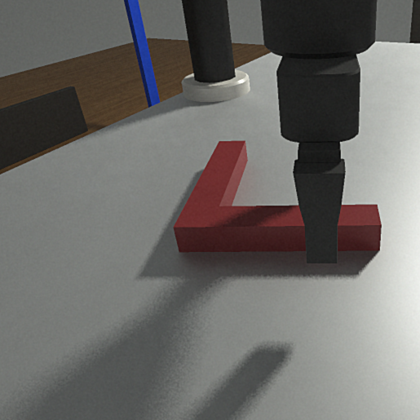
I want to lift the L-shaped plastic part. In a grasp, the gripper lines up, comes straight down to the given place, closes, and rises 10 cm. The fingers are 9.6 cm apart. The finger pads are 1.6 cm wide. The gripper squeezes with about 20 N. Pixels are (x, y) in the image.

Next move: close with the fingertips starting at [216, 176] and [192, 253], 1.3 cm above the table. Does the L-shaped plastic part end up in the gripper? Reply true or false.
false
